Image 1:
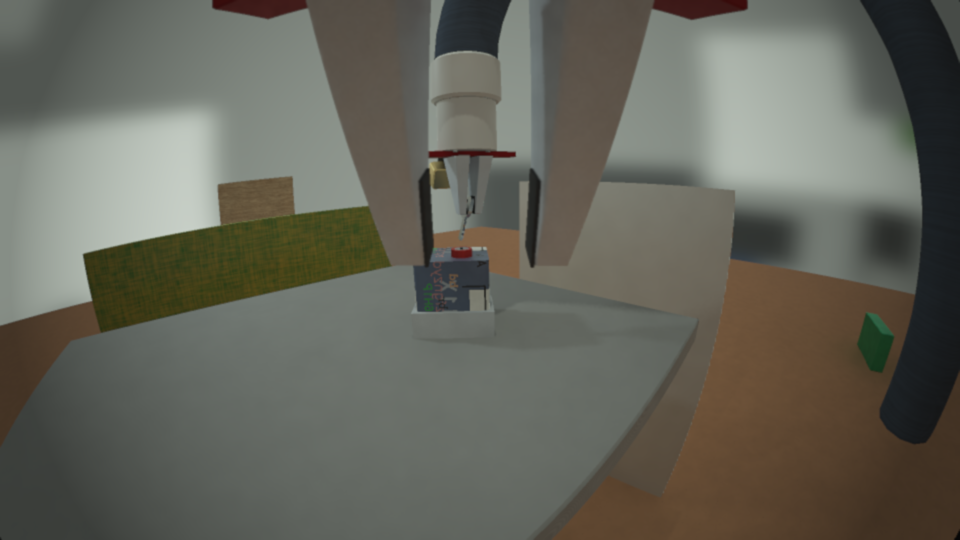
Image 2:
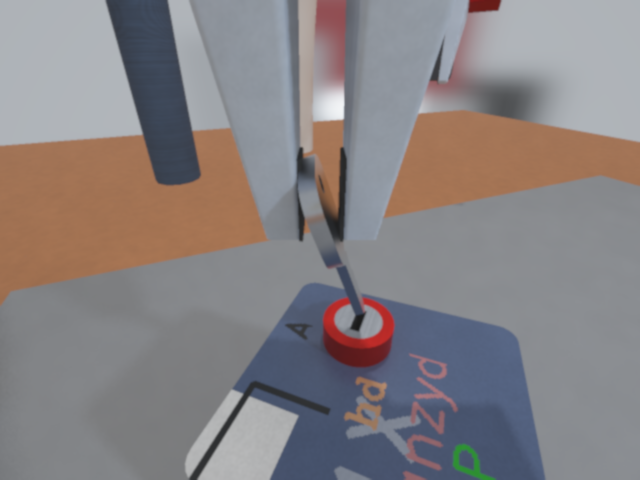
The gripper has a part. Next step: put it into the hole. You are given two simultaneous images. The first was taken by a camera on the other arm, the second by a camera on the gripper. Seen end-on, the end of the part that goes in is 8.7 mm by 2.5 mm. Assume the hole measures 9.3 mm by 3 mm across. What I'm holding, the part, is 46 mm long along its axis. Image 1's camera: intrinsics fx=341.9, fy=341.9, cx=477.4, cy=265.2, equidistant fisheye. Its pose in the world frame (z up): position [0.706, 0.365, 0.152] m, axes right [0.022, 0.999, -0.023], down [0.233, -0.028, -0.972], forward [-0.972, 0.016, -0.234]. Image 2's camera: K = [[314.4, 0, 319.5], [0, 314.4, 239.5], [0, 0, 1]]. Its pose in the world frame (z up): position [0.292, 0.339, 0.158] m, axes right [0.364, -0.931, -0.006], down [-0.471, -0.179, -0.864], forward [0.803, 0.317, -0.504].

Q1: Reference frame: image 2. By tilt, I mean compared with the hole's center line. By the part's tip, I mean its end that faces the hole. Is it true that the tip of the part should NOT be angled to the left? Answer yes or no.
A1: no

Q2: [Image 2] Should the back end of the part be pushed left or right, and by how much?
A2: Right, 16°

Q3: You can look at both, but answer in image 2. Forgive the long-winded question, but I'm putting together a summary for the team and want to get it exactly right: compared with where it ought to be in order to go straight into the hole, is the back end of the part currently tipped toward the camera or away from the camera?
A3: Toward

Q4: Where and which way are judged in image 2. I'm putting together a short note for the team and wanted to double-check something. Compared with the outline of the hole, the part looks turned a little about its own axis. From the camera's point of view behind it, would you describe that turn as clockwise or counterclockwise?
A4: Counterclockwise

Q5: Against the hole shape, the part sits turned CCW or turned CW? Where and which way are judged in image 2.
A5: CCW

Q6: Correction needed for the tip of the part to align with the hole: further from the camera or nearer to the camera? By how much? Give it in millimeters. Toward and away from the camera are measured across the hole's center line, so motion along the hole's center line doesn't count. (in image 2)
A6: Further, 3 mm
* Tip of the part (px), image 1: [460, 240]
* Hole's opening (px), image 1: [461, 248]
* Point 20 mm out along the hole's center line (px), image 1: [460, 229]
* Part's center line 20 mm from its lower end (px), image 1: [464, 221]
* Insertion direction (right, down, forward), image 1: [0.02, 0.97, 0.23]
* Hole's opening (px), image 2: [358, 320]
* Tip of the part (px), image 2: [360, 308]
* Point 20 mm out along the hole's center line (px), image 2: [362, 267]
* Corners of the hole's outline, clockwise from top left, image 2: [357, 309], [366, 311], [359, 332], [349, 329]
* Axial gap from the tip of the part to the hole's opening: 8 mm
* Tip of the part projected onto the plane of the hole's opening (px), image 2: [358, 328]
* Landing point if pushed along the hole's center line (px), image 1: [460, 247]

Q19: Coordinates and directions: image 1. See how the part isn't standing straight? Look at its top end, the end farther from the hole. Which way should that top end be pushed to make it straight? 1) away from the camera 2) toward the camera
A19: 2

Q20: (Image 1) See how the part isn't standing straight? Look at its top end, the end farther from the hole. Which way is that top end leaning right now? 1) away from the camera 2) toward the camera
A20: 1
